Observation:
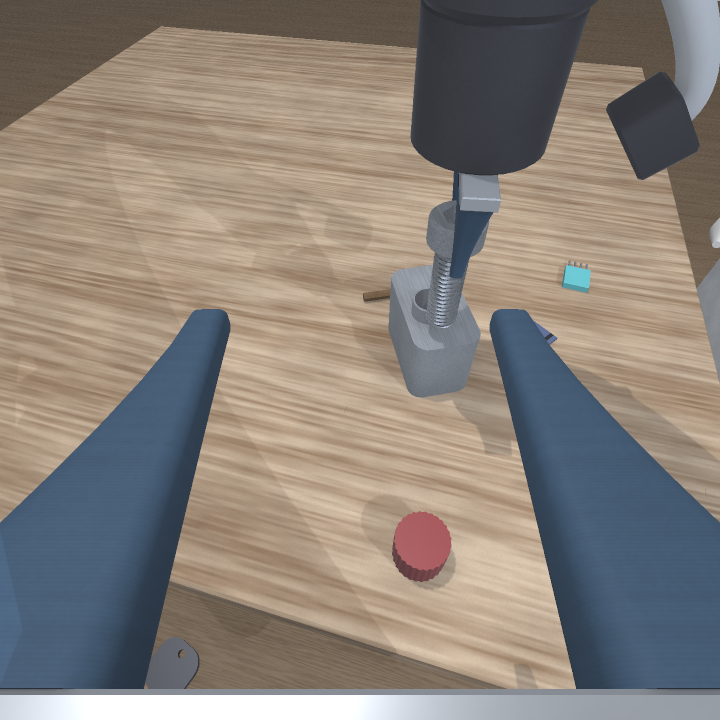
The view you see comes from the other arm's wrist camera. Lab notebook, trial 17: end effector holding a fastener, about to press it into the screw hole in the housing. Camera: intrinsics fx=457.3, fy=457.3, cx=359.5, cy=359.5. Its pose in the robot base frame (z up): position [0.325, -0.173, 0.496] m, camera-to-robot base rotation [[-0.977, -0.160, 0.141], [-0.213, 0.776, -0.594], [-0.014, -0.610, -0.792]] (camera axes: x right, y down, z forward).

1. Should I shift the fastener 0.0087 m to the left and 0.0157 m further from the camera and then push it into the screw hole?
Yes. It's already straight, so go ahead.
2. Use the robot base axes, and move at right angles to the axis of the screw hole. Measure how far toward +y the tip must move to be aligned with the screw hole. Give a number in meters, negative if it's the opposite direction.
-0.0158
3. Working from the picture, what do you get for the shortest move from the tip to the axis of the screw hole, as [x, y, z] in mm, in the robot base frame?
[8.7, -15.8, 0.0]
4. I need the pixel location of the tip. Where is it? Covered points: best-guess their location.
(440, 318)
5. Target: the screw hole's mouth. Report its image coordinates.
(430, 299)
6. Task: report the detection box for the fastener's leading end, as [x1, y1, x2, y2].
[426, 308, 454, 328]
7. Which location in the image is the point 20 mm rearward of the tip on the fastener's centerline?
(444, 295)
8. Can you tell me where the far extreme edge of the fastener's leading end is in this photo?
(442, 308)
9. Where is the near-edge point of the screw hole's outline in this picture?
(428, 310)
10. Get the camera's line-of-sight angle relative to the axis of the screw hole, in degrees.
46
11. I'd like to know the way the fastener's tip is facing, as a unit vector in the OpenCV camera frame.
[0.01, 0.61, 0.79]
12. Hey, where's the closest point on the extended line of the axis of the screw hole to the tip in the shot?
(430, 299)
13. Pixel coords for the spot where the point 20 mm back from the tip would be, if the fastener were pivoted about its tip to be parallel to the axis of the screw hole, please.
(444, 295)
